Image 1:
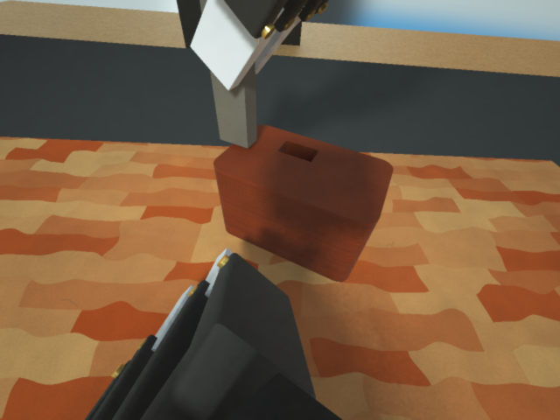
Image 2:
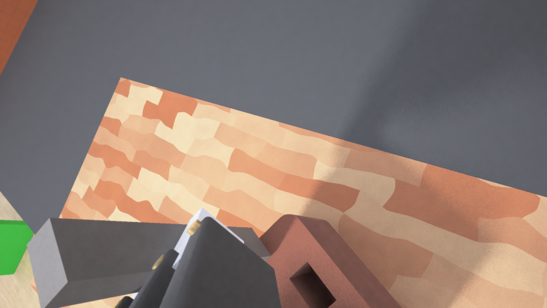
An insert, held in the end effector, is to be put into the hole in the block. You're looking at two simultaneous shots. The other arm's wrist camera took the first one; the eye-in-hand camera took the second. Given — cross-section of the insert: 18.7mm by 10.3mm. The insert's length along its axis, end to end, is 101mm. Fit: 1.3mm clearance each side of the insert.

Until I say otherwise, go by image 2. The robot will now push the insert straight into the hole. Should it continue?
Not yet. Move the insert 24.7 mm toward the bottom of the picture and 25.5 mm toward the viewer. Then guide it straight in.
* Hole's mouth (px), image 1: [298, 150]
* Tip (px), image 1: [238, 139]
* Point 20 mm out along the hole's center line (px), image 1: [302, 118]
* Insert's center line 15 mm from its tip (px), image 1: [236, 115]
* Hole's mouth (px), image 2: [311, 288]
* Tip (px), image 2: [254, 247]
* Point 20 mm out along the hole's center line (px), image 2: [296, 296]
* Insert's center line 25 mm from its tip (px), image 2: [227, 249]
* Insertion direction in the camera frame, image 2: [0.44, 0.24, 0.86]
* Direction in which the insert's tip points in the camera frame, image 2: [0.44, 0.24, 0.86]
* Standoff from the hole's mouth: 2.9 mm
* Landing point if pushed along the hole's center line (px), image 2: [257, 247]
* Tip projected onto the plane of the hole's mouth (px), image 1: [239, 143]

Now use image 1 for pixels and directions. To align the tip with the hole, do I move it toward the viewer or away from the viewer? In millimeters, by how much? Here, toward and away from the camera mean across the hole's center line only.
5.5 mm toward
